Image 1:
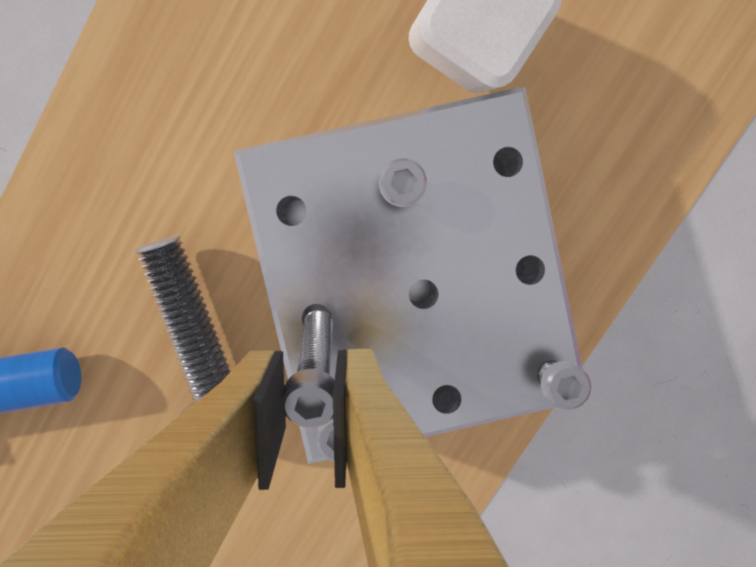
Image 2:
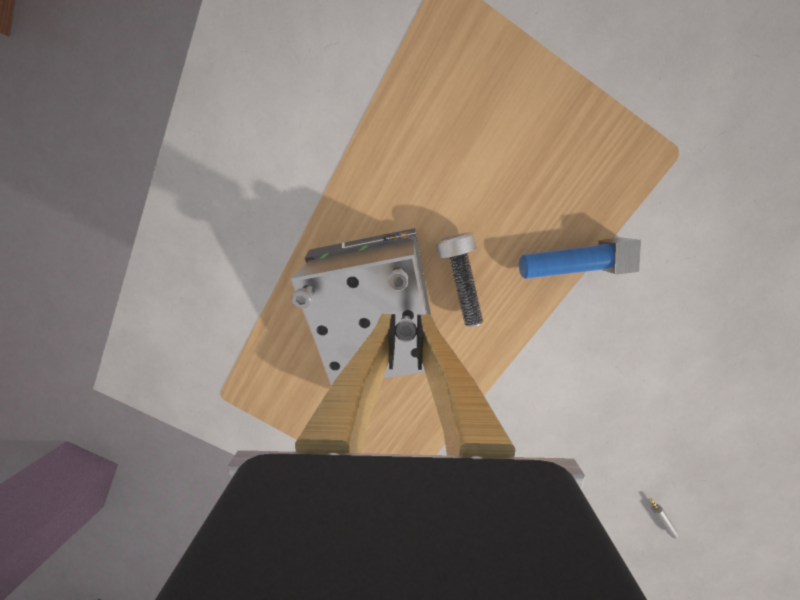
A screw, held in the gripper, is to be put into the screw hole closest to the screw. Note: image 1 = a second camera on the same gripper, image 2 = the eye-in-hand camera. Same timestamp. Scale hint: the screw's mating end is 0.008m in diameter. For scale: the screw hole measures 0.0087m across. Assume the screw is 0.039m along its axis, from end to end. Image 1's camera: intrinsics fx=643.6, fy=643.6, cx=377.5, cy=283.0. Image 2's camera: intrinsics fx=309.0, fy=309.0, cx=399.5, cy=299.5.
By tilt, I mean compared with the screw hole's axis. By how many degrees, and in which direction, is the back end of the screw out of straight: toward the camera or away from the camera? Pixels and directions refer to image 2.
20.3°, toward the camera

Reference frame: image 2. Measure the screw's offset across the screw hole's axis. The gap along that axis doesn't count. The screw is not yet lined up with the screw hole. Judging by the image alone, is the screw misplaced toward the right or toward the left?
Toward the left

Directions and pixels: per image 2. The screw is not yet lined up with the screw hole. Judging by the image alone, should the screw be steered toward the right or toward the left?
Toward the right

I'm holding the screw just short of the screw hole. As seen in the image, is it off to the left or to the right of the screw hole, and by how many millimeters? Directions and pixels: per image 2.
To the left, 1 mm
